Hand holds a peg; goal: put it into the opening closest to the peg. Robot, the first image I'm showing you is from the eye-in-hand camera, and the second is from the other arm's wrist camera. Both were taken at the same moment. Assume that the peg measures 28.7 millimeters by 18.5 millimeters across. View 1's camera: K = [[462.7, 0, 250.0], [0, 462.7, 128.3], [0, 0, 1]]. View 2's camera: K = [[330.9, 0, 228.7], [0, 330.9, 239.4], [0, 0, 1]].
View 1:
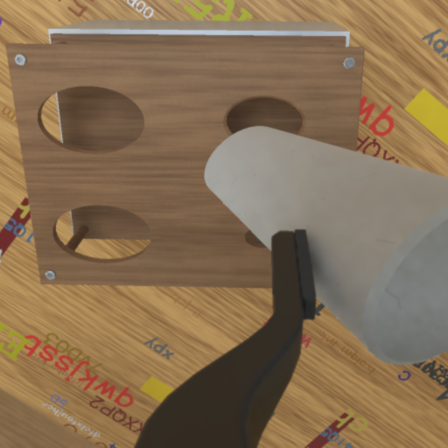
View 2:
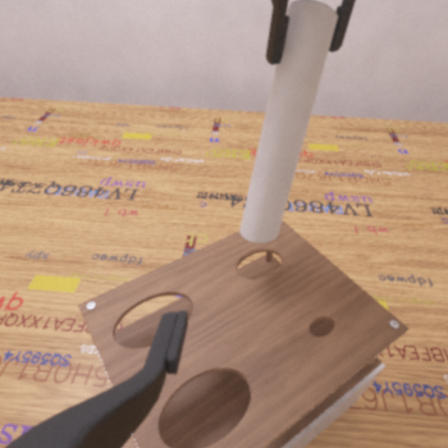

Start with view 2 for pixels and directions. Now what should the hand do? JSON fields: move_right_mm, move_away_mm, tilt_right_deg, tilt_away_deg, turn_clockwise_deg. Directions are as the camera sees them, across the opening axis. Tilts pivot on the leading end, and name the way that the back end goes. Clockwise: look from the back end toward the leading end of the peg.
{"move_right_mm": 2.7, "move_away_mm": 7.4, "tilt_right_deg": -6, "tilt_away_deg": -21, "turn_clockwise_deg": 31}

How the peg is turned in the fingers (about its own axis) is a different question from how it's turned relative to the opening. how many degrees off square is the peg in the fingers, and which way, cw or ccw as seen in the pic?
33° ccw

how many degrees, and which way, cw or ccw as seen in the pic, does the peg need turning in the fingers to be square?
33° cw
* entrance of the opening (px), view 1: (264,122)
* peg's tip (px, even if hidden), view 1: (243,159)
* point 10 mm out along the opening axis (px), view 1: (264,130)
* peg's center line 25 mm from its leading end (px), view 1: (269,174)
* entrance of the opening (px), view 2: (260,262)
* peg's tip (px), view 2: (259,233)
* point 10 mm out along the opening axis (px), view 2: (261,251)
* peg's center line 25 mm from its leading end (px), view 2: (270,185)
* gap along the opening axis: 30.6 mm
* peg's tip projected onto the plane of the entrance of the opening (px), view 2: (254,271)
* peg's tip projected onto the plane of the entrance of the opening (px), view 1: (246,131)

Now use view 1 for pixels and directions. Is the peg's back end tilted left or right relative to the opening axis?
right
